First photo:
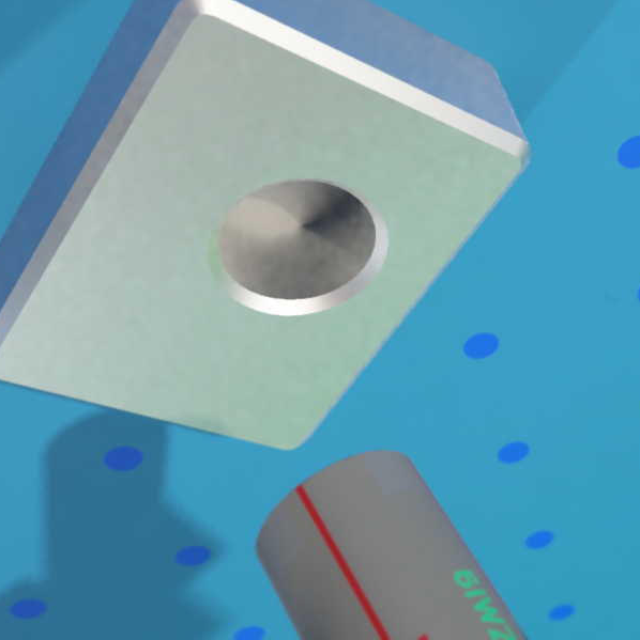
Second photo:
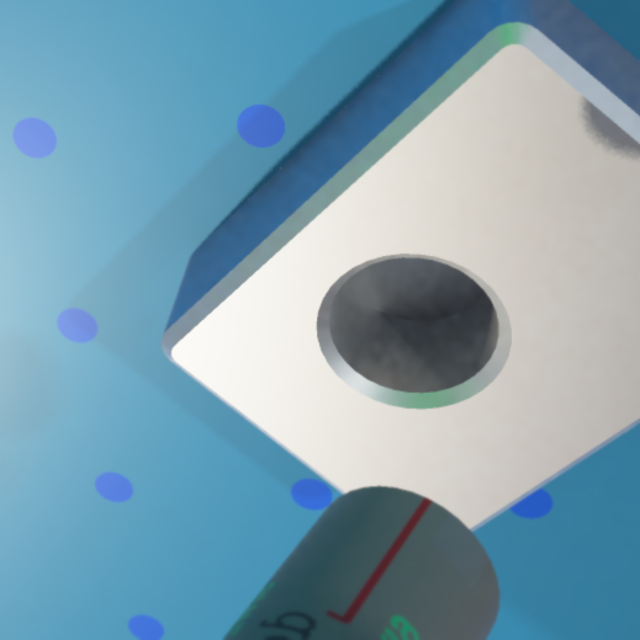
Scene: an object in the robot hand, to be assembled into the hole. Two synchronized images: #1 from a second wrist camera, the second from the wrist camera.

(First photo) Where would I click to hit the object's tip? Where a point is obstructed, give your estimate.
x=334, y=506

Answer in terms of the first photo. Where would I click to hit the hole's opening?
x=299, y=249

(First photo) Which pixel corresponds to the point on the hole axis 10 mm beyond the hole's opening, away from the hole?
x=310, y=317

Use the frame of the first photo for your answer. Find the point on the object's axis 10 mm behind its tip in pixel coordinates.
x=394, y=607

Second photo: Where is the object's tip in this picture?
x=405, y=569

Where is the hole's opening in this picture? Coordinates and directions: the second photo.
x=412, y=333

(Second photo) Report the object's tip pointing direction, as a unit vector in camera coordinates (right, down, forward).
[0.55, -0.30, 0.78]

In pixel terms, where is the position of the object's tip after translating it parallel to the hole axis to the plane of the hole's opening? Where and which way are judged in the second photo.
x=419, y=326

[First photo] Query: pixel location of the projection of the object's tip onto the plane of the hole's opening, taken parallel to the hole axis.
x=295, y=258

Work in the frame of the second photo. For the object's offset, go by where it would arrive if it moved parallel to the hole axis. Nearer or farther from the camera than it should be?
nearer

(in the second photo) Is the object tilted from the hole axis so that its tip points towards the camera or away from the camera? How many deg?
Away, 9 degrees

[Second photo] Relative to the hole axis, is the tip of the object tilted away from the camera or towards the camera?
Away

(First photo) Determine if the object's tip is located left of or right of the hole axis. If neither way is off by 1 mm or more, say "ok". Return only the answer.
ok
